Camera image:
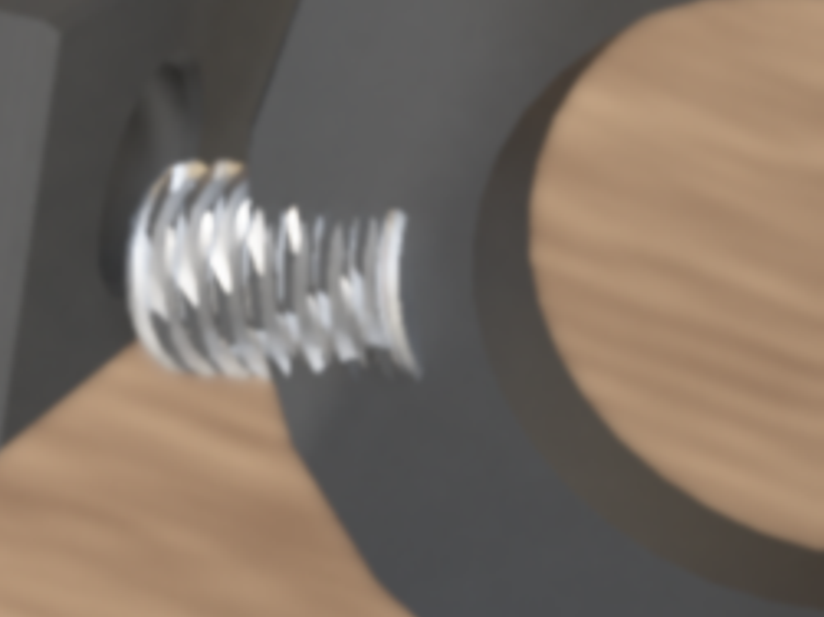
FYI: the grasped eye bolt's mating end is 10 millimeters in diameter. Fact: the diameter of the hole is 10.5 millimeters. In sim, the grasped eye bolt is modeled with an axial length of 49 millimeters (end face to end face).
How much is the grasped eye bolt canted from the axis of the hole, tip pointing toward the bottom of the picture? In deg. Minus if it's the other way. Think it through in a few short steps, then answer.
Tip at (177, 268)
20 mm back along its center line: (635, 280)
If it were straight, that would be at (644, 398)
The difference has a component of 111.6 px toward the top of the picture
At about 24.41 px/mm, that's 111.6 / 24.41 = 4.6 mm
Its back end leans asin(4.6 / 20) = 13° that way, so its tip points toward the bottom of the picture
Answer: 13

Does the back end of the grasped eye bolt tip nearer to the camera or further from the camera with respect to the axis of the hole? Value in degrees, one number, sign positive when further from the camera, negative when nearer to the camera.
-13

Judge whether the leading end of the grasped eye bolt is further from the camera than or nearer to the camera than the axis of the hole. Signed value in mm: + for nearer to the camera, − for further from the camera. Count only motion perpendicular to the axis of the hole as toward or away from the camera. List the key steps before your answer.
Tip at (177, 268), hole at (152, 176)
Gap along the axis ≈ 1.6 mm
Pushed straight in, it lands at (144, 259)
Its miss has a component of 15.5 px further from the camera
Scale that way ≈ 6.82 px/mm
Offset = 15.5 / 6.82 = 2.3 mm
Answer: -2.3

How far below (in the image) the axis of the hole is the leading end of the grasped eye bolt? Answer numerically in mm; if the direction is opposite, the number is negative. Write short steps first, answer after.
Tip at (177, 268), hole at (152, 176)
Gap along the axis ≈ 1.6 mm
Pushed straight in, it lands at (144, 259)
Its miss has a component of 82.7 px toward the bottom of the picture
Scale that way ≈ 21.84 px/mm
Offset = 82.7 / 21.84 = 3.8 mm
Answer: 3.8
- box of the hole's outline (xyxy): [104, 65, 198, 285]
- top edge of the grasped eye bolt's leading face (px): (184, 165)
